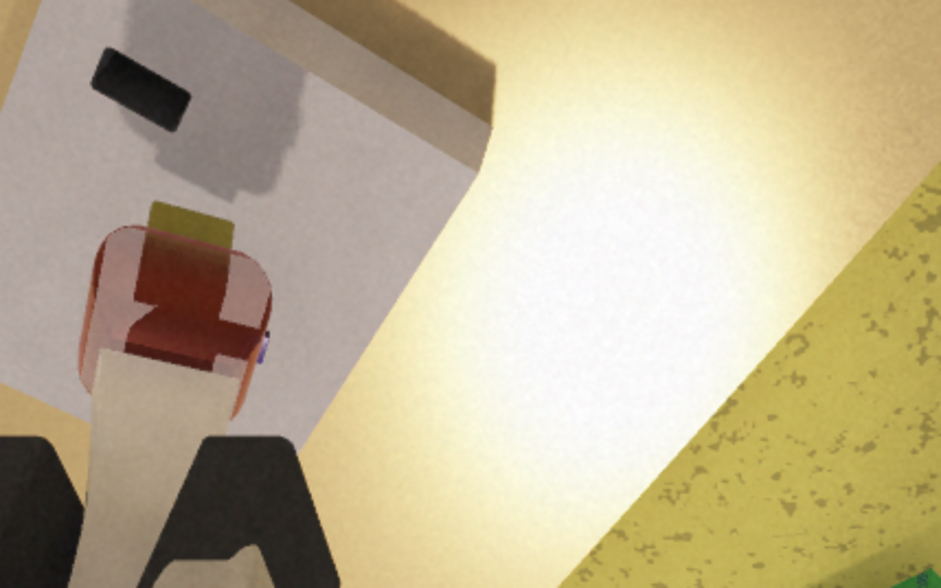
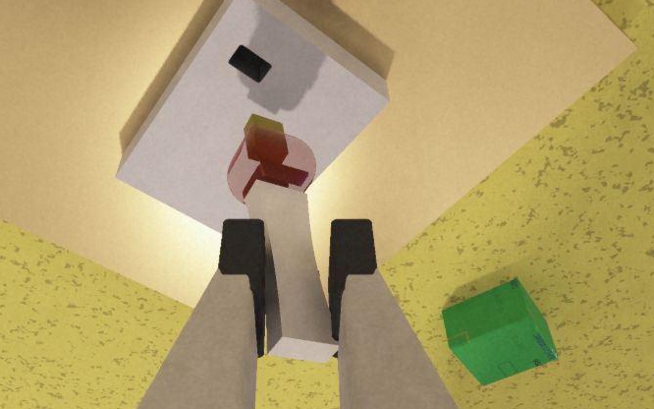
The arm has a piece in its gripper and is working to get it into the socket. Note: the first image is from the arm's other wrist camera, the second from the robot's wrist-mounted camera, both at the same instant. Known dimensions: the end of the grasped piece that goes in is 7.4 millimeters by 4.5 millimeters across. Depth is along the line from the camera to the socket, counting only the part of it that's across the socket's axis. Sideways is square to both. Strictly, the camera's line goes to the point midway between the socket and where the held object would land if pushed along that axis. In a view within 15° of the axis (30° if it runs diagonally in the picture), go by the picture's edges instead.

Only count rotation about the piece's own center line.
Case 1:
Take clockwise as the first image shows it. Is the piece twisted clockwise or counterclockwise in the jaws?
Clockwise
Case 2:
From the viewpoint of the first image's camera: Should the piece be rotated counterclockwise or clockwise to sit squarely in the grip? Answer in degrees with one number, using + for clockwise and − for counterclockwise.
-28
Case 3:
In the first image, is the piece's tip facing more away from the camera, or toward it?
Away
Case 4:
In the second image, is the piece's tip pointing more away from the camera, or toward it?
Away
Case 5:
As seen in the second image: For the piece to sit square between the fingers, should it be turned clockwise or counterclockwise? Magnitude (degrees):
28° counterclockwise
